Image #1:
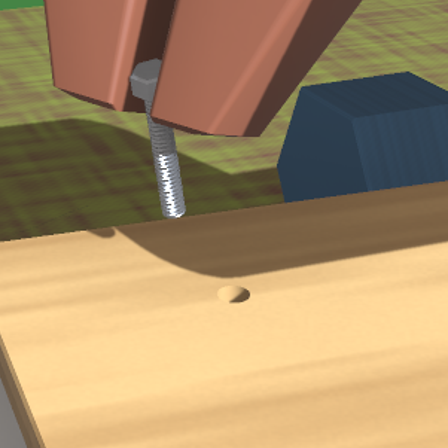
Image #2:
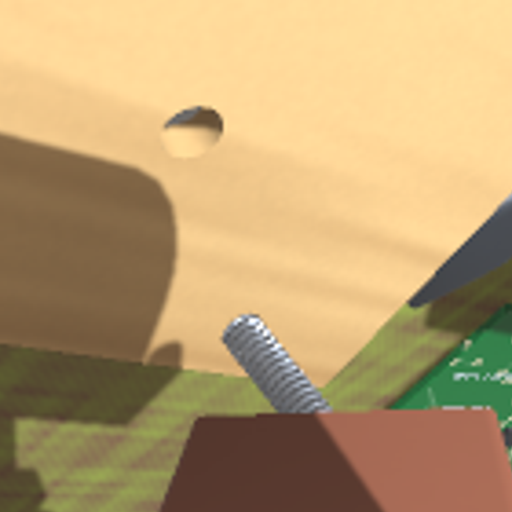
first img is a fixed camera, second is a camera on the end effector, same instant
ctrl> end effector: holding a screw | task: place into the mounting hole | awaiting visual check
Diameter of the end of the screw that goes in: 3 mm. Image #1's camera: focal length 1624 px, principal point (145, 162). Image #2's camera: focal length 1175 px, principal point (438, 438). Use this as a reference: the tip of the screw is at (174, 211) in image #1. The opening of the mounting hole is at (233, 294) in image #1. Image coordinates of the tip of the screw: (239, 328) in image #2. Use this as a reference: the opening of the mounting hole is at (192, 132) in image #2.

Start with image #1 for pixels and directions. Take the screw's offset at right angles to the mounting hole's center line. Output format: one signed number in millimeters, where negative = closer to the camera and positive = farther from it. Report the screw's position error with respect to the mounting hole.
5.3

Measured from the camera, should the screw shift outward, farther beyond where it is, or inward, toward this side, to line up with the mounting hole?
Inward

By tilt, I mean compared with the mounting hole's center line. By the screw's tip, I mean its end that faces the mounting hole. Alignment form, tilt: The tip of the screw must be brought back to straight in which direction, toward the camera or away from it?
The tip must be brought back 9.0° toward the camera.

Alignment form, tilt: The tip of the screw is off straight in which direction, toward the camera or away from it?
The tip is off straight by 9.0° away from the camera.

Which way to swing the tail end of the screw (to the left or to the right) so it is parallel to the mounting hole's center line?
right
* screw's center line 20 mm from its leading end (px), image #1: (152, 76)
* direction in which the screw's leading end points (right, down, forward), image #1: [0.13, 0.81, 0.57]
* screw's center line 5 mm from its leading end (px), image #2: (283, 383)
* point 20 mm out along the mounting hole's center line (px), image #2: (323, 387)
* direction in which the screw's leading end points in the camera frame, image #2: [-0.61, -0.73, 0.31]
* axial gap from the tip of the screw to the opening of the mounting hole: 8.4 mm
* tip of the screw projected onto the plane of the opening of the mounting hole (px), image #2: (193, 234)
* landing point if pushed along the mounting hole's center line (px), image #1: (173, 270)

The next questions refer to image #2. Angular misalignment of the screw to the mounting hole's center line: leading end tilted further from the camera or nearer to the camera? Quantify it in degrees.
nearer, 4.9°
